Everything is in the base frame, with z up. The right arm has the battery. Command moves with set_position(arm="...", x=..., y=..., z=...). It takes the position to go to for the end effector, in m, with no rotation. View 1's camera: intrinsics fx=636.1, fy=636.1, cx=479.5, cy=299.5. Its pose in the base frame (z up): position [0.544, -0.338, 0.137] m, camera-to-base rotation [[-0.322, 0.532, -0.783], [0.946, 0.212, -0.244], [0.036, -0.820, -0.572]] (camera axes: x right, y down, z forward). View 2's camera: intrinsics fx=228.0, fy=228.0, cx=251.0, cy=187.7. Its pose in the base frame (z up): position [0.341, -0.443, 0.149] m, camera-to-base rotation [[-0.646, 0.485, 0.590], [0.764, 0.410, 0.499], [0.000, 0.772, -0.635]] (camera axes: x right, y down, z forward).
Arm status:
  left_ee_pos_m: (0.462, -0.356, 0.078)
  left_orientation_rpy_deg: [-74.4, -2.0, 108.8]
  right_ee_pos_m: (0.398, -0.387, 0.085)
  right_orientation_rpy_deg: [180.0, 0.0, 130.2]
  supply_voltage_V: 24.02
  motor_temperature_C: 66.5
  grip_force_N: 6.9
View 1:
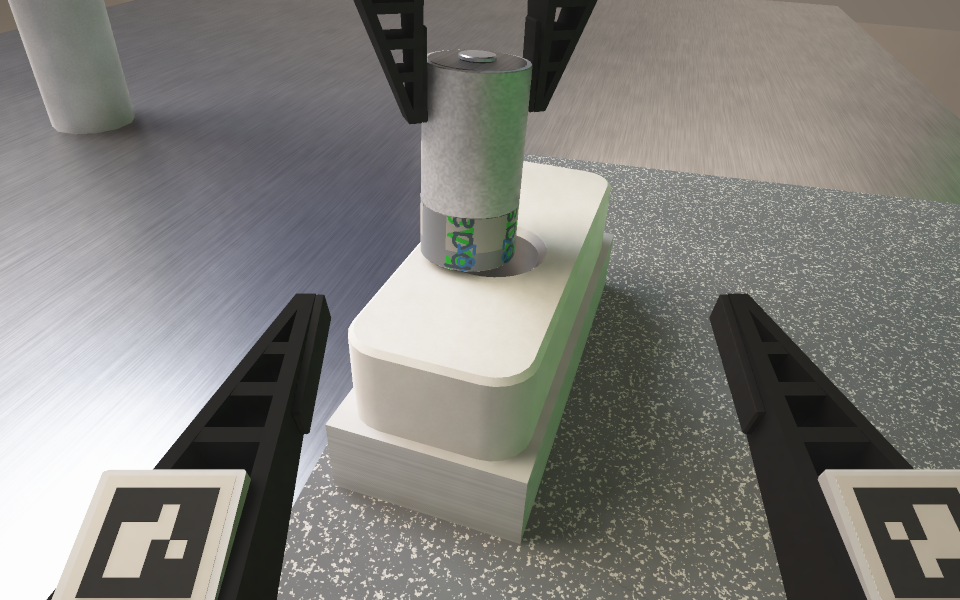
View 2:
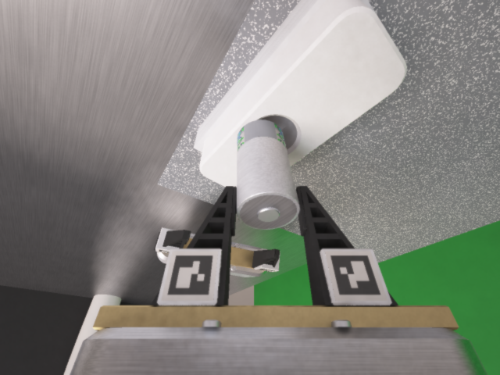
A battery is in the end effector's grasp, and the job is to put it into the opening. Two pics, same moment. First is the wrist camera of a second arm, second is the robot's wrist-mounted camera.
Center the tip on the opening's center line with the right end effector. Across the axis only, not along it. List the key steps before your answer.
Now at (0.398, -0.387, 0.085)
Move by (-0.005, 0.005, 0.000)
x: 0.398 - 0.005 = 0.393
y: -0.387 + 0.005 = -0.382
z: 0.085 + 0.000 = 0.085
Final answer: set_position(arm="right", x=0.393, y=-0.382, z=0.085)

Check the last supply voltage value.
24.02 V
